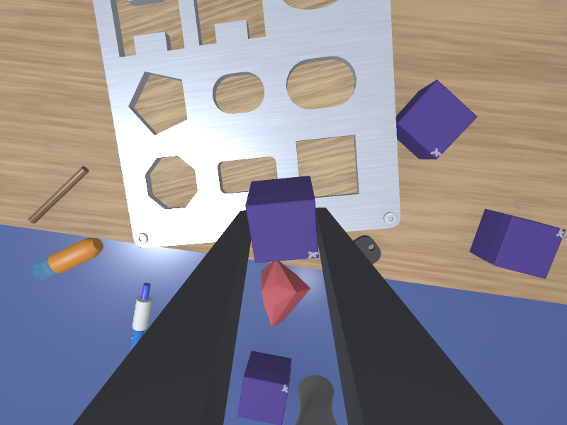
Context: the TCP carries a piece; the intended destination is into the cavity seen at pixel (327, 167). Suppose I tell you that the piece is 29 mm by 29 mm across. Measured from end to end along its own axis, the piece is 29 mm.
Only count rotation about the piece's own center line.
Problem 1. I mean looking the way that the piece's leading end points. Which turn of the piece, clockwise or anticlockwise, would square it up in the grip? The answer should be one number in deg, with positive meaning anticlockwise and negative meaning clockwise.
-3.5

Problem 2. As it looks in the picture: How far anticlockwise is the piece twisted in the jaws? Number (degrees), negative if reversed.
3.5
